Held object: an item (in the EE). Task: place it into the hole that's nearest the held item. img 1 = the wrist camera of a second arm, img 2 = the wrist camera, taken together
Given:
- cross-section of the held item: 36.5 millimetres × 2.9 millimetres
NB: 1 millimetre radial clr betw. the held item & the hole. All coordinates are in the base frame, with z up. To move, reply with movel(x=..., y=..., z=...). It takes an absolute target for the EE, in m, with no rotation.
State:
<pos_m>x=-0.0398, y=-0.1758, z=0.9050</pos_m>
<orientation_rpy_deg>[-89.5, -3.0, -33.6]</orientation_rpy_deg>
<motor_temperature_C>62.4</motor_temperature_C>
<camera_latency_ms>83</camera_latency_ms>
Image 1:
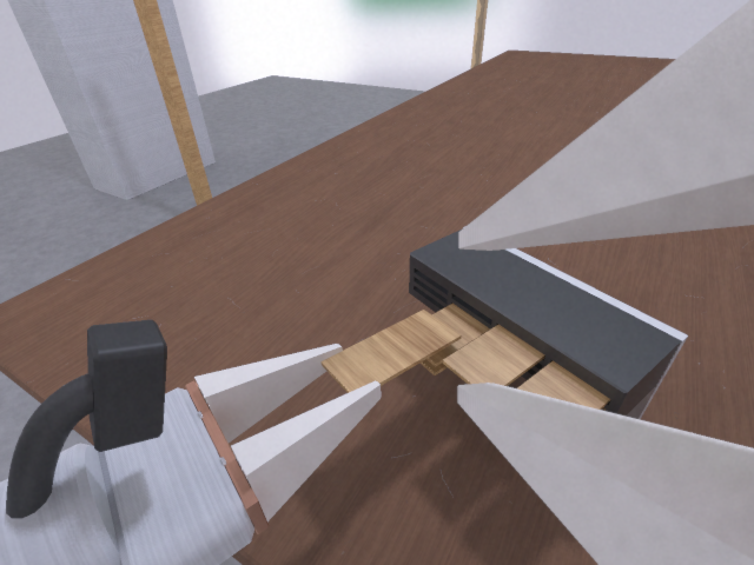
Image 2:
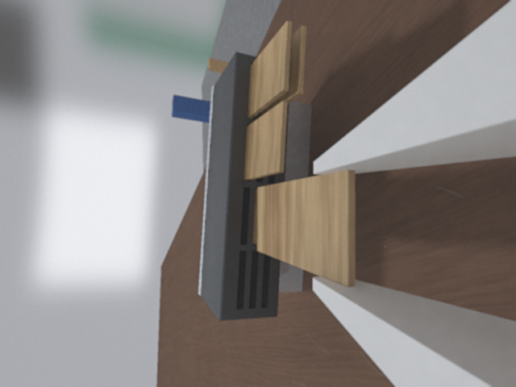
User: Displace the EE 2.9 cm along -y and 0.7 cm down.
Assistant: movel(x=-0.0398, y=-0.2048, z=0.8980)
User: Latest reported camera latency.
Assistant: 83 ms
